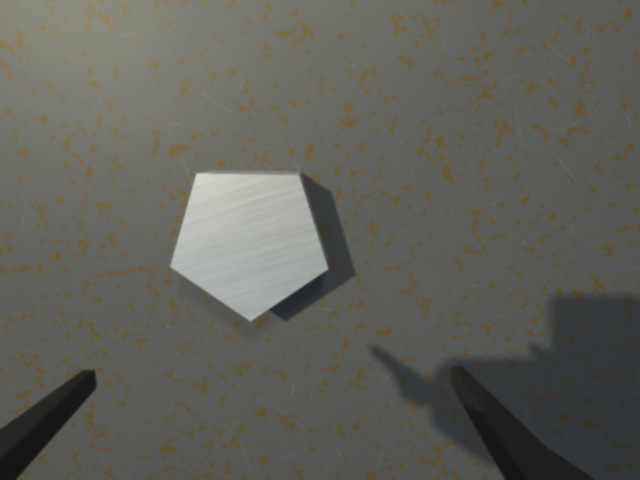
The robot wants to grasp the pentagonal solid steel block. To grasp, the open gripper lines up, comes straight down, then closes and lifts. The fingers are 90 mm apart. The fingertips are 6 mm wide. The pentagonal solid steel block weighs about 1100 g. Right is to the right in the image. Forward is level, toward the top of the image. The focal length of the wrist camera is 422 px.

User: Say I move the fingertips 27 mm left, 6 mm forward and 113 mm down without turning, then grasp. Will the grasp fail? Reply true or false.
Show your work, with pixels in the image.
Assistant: Open fingertips: [153, 248] and [329, 248]
Their height above the table: 38 mm
Way in: clear.
Between the pads: nothing. They close 8 mm short of it.
Answer: true
